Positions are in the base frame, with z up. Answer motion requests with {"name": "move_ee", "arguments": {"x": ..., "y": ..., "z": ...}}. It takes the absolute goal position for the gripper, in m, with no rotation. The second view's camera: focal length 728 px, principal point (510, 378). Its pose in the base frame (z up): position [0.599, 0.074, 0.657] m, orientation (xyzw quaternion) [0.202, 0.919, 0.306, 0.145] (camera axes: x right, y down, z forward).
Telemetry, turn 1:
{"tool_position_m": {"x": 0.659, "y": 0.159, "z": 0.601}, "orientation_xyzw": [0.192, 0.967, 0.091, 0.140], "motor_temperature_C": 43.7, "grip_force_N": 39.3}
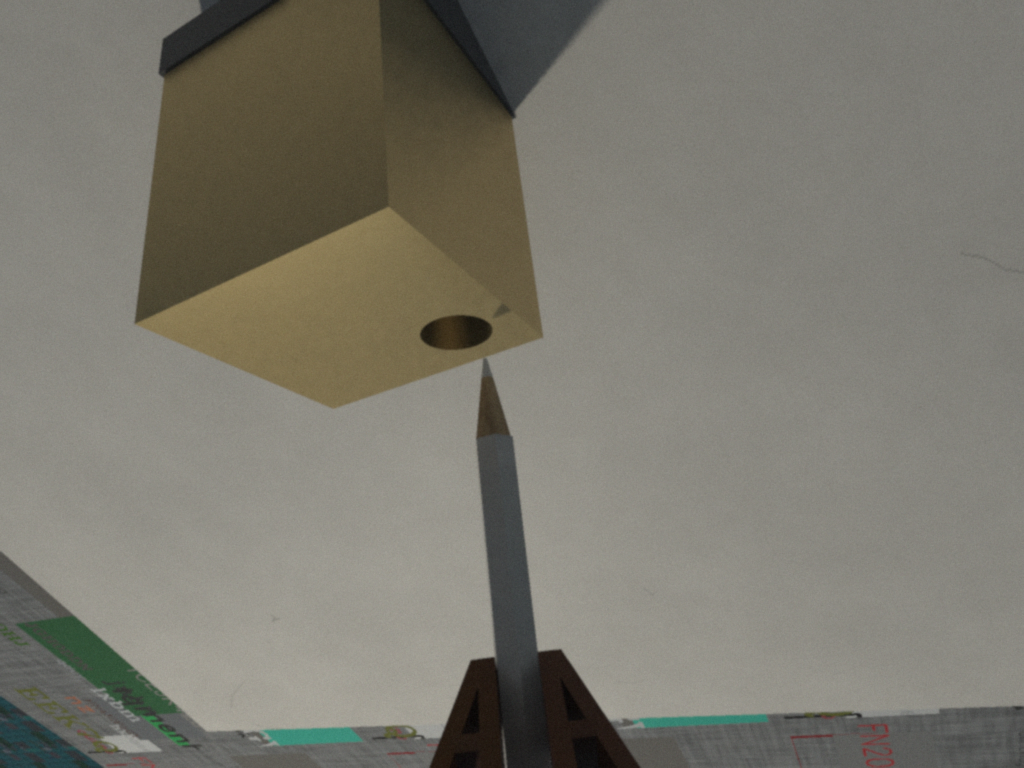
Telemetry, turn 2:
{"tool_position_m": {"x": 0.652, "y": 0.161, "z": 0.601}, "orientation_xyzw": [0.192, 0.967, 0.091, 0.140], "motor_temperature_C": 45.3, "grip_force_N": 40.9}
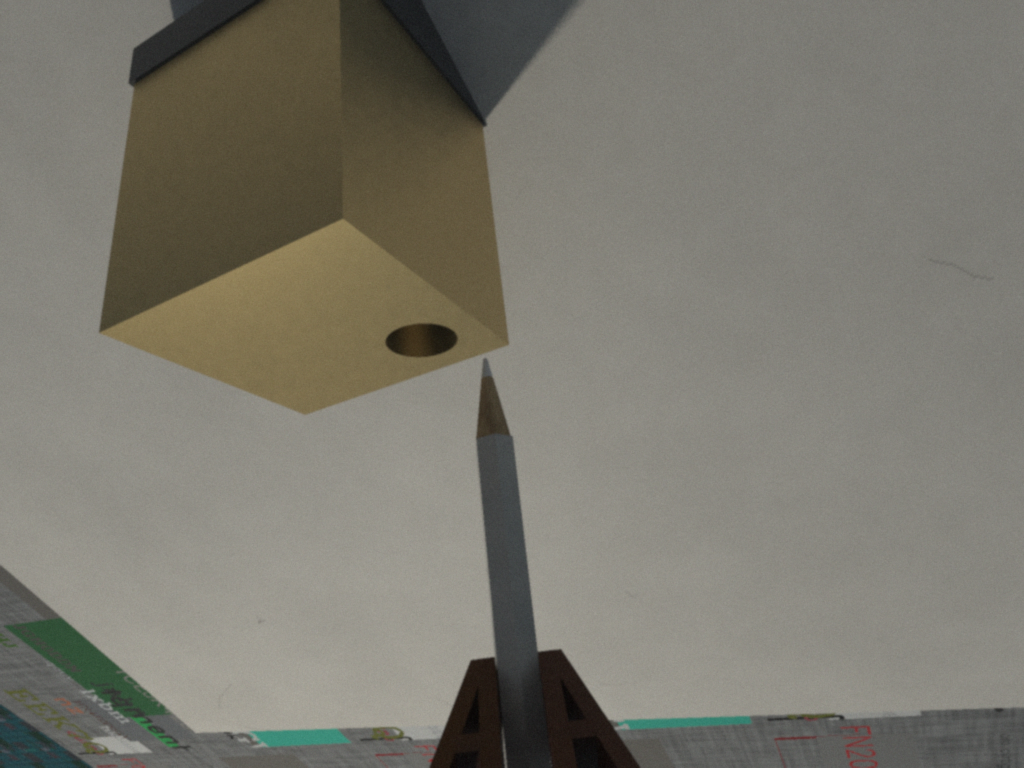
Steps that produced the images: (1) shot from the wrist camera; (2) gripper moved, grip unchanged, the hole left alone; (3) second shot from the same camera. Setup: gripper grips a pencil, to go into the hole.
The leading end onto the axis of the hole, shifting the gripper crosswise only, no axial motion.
{"name": "move_ee", "arguments": {"x": 0.663, "y": 0.159, "z": 0.602}}
